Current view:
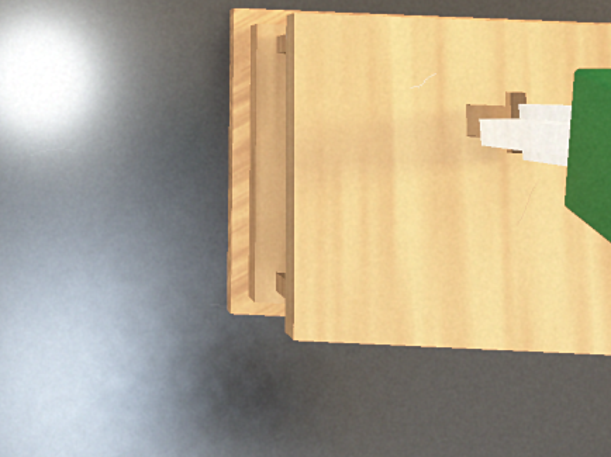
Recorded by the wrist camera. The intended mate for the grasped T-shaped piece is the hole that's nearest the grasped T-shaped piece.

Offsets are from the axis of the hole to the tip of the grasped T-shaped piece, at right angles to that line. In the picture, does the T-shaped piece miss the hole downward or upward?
It misses downward in the picture.

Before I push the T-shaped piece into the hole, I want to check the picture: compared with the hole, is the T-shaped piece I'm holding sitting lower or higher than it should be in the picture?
lower

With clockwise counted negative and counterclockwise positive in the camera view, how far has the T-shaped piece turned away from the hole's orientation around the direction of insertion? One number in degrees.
+3°
